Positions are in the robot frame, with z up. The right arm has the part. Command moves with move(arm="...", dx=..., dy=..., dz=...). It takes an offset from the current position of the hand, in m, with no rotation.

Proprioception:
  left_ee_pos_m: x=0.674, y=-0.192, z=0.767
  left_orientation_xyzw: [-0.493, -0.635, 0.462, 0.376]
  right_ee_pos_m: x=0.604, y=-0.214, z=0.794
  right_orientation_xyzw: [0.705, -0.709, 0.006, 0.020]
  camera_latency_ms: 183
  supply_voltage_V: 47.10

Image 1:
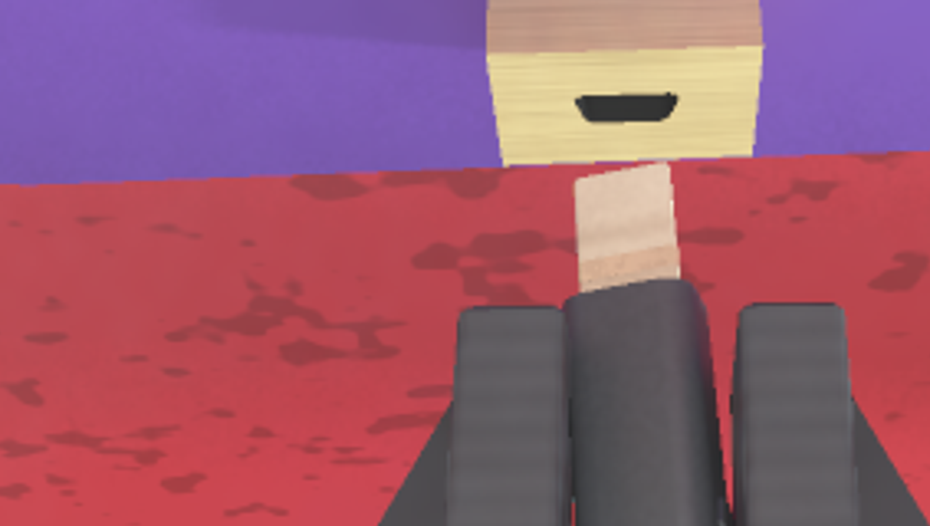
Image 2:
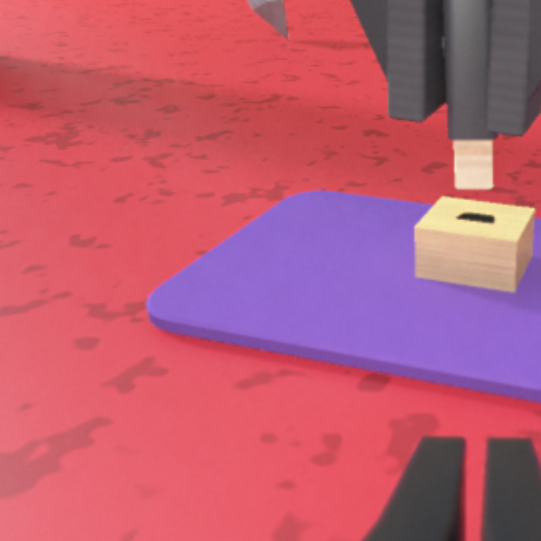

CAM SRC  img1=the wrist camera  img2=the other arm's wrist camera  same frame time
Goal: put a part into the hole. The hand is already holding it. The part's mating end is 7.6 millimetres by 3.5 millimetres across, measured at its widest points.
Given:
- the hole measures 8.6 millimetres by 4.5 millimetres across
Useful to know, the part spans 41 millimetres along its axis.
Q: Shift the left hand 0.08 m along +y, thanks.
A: move(arm="left", dx=0.000, dy=0.080, dz=0.000)
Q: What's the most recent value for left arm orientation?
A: [-0.493, -0.635, 0.462, 0.376]
